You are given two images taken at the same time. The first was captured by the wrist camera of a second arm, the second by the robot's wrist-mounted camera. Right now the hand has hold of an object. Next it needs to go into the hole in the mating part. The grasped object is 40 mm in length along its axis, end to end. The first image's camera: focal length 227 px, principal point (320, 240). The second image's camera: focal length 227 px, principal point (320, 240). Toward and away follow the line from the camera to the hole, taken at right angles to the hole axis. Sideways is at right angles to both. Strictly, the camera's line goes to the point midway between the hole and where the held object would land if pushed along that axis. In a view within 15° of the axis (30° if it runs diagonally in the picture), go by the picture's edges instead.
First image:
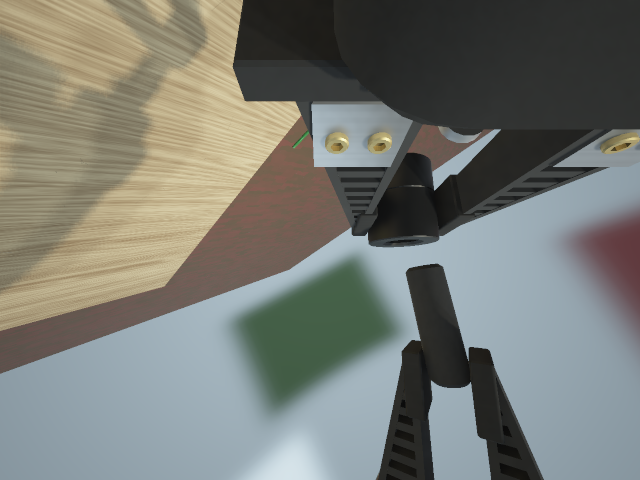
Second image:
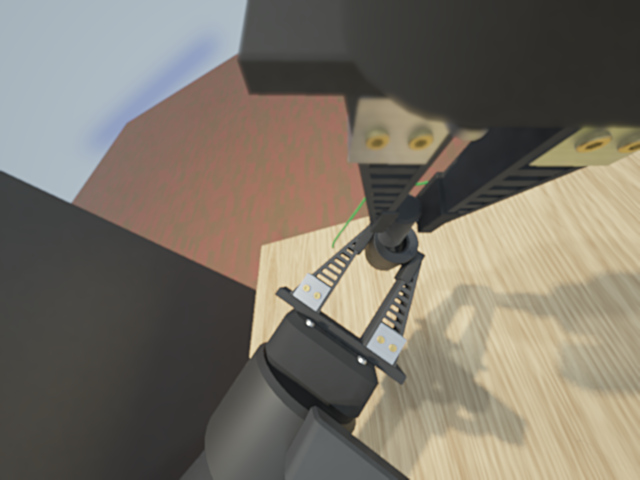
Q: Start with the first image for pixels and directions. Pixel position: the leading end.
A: (422, 266)

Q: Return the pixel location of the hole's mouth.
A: (402, 242)

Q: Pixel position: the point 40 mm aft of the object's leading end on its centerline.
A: (450, 381)

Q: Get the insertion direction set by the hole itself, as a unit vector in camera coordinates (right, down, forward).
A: [-0.02, -0.99, 0.17]

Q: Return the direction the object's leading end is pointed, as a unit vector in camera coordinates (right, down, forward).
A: [-0.13, -0.96, 0.25]

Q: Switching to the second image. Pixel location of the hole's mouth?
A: (396, 241)

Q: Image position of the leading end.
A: (389, 236)

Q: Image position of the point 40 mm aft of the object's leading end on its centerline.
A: (405, 207)

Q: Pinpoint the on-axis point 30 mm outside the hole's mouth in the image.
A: (416, 223)

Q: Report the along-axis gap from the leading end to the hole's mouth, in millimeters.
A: 10 mm

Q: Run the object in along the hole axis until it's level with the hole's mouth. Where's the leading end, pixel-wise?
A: (385, 240)

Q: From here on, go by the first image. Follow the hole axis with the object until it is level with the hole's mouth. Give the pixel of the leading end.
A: (420, 241)

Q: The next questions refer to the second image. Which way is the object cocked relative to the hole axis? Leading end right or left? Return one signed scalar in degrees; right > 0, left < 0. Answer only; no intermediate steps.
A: 7.8

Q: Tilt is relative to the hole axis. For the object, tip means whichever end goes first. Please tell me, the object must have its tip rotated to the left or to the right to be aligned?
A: To the left.

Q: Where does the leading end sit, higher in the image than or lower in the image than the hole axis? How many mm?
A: 0 mm

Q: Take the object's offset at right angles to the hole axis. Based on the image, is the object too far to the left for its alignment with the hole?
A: Yes
